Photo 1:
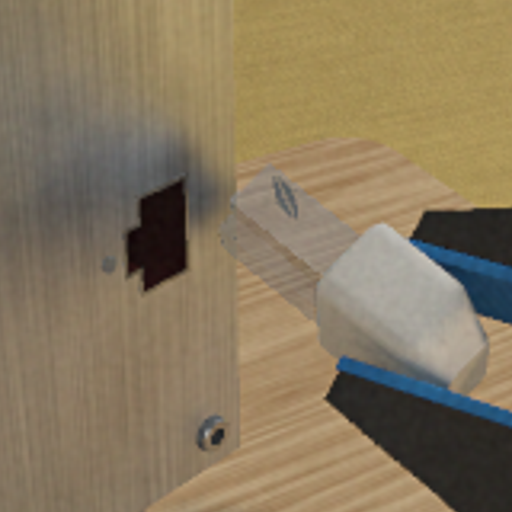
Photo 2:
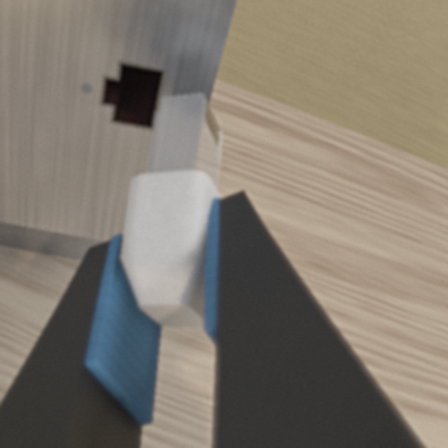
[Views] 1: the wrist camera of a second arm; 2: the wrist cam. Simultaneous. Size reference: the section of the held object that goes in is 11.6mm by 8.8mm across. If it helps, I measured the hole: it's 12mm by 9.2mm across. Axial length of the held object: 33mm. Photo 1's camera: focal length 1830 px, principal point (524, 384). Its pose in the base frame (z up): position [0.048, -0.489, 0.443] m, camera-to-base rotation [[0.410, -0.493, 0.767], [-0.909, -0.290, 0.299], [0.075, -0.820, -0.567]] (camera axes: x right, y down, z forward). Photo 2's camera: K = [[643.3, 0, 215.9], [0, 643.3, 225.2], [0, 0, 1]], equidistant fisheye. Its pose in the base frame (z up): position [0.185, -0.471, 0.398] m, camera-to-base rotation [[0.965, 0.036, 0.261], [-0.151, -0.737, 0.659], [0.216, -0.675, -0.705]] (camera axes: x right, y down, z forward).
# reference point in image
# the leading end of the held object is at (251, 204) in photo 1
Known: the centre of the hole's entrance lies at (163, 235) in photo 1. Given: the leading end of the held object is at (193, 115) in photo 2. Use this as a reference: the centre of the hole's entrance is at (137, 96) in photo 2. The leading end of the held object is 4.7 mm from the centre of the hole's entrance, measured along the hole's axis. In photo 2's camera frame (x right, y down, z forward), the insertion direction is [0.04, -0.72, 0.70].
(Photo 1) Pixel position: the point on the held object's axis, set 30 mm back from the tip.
(447, 364)
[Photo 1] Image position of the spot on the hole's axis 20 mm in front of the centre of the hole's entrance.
(295, 298)
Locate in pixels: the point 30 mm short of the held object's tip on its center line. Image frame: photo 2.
(176, 296)
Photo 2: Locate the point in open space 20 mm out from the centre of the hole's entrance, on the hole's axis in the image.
(118, 176)
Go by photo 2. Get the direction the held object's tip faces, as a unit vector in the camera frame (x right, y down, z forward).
[0.06, -0.91, 0.41]
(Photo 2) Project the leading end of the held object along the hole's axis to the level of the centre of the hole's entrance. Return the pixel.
(195, 98)
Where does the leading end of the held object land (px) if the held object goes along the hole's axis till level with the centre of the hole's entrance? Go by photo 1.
(221, 191)
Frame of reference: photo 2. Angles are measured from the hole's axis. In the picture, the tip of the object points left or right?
left
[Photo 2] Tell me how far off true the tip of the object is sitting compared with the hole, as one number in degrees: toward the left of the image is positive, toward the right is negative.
3°
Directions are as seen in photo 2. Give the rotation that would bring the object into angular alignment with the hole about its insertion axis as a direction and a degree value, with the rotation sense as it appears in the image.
clockwise 26 deg
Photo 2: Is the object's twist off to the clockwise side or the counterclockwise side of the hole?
counterclockwise
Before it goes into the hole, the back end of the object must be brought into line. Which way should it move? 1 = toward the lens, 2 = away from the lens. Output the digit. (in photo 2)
1
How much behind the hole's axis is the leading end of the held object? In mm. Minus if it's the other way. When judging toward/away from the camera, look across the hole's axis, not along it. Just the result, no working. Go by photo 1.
+6.3
